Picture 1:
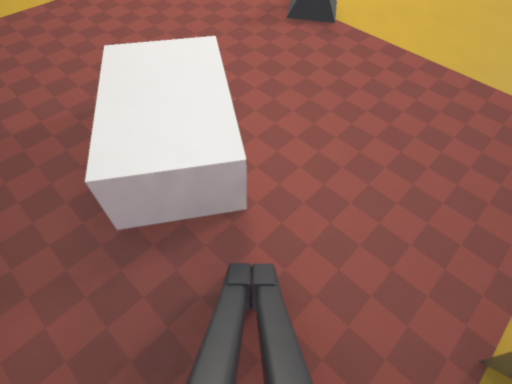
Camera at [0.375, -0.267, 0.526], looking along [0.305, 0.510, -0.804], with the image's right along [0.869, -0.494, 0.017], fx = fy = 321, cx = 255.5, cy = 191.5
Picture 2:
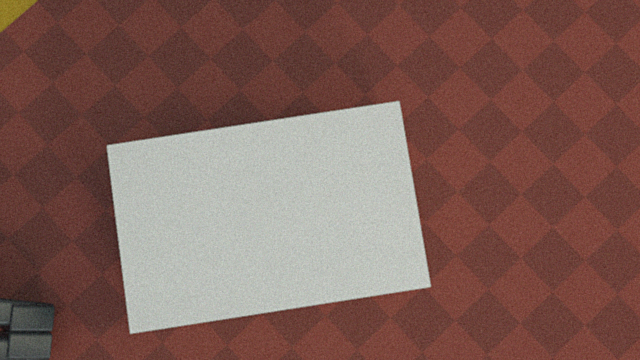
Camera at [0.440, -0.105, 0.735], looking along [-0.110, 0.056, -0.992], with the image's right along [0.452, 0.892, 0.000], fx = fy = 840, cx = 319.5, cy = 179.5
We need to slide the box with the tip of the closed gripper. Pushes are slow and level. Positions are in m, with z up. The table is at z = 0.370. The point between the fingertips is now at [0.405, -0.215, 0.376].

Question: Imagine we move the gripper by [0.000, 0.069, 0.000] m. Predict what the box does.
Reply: It slides along with almost no turn.

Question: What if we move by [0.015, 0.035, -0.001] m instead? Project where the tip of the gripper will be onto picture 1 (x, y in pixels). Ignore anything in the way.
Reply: [244, 211]
